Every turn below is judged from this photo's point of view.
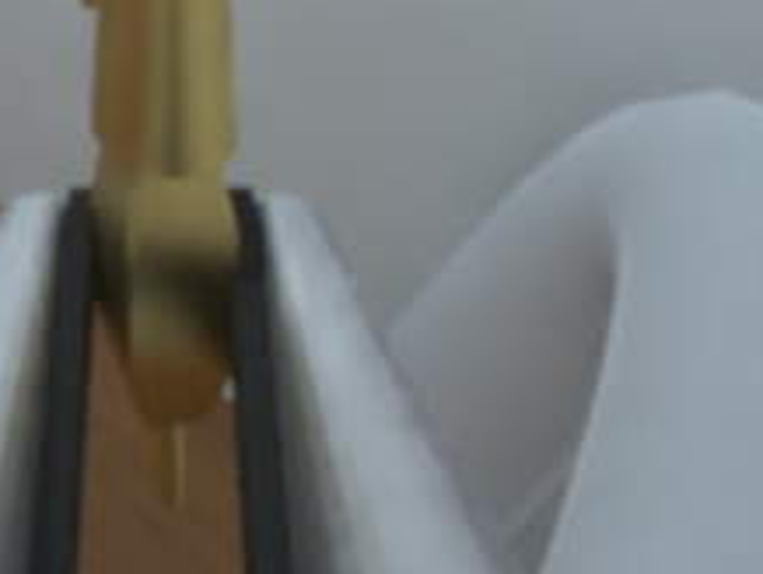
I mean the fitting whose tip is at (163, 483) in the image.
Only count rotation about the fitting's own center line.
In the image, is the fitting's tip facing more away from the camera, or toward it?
Away
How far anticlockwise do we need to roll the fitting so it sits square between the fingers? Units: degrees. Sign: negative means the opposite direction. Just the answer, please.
-15
